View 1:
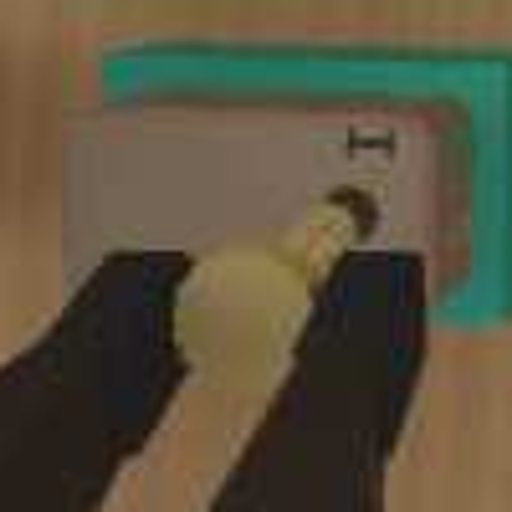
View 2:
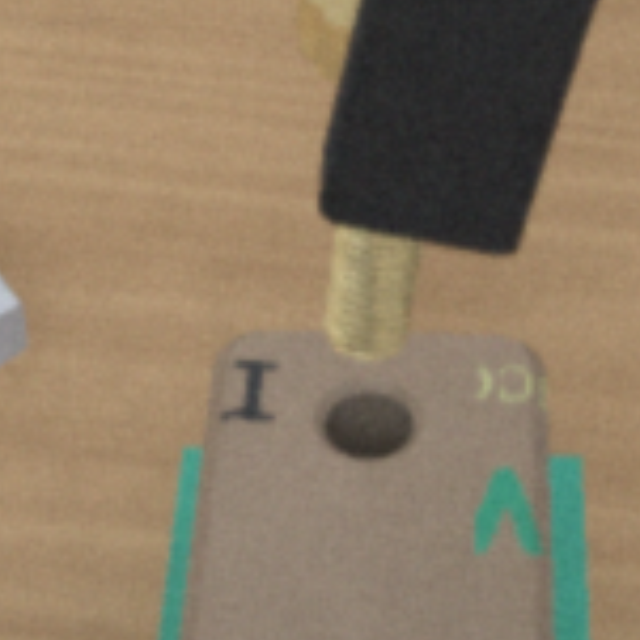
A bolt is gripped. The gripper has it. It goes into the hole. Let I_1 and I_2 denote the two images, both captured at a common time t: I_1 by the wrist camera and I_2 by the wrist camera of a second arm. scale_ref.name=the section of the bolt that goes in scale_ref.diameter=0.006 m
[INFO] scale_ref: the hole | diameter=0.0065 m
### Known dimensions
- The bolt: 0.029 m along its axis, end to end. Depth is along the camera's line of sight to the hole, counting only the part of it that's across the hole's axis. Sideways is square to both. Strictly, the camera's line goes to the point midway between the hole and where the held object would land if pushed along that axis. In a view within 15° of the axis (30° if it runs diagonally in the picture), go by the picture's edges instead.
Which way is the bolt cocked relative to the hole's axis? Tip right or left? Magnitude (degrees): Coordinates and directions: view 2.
6 deg left
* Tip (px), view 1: (331, 228)
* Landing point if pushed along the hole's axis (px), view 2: (365, 411)
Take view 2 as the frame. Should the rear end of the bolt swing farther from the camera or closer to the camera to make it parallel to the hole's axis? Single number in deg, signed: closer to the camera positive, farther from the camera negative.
3
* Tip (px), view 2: (365, 333)
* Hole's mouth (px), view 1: (348, 216)
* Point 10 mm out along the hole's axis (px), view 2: (368, 321)
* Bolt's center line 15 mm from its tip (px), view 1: (290, 273)
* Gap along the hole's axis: 8.1 mm
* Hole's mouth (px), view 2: (369, 418)
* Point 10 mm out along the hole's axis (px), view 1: (319, 233)
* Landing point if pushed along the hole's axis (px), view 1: (354, 214)
